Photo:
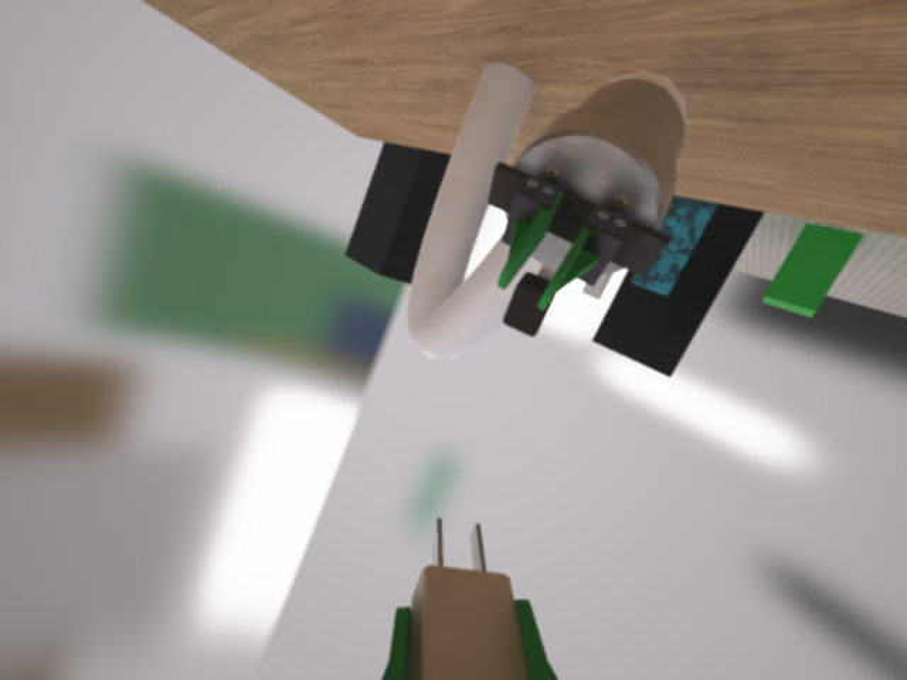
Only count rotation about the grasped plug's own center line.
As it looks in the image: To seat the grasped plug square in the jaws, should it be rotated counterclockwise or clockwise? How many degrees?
Counterclockwise, 17 degrees
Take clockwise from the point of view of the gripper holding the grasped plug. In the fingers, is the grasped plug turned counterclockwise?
No
